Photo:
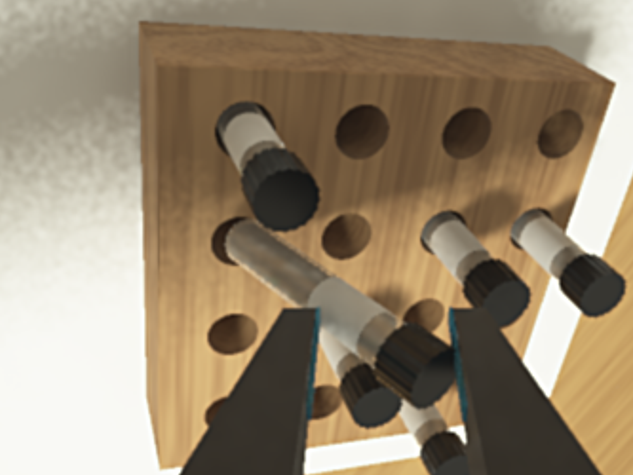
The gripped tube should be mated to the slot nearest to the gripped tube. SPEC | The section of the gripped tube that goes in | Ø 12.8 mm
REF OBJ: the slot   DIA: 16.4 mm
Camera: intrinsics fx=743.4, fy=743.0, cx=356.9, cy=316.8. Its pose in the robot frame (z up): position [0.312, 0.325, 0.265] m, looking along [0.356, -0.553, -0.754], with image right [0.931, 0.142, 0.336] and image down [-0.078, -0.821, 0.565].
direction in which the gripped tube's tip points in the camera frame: [-0.66, -0.47, 0.59]
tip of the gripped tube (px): (243, 238)
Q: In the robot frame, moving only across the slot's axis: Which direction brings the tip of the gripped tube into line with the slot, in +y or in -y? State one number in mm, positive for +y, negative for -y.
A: -5.4
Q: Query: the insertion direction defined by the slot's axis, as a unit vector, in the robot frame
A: [0.00, 0.00, -1.00]
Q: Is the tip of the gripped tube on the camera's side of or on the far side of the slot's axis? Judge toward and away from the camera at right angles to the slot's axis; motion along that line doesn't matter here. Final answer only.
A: camera's side
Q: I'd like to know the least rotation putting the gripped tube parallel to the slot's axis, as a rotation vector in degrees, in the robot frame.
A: [2, -21, 0]
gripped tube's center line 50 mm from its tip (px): (361, 324)
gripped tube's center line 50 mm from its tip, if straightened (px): (291, 344)
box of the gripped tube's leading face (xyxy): [225, 219, 259, 257]
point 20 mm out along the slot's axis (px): (254, 277)
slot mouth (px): (238, 241)
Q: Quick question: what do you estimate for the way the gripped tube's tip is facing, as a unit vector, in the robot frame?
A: [-0.37, -0.03, -0.93]
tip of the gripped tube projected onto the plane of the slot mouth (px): (237, 225)
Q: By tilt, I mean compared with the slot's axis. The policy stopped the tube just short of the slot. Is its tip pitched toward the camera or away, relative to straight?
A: Its tip is pitched toward the camera.
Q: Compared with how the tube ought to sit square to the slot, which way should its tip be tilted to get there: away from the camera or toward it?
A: Away from the camera
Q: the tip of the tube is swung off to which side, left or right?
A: left
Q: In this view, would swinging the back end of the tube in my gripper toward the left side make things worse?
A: No
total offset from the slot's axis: 5.5 mm
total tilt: 21 deg
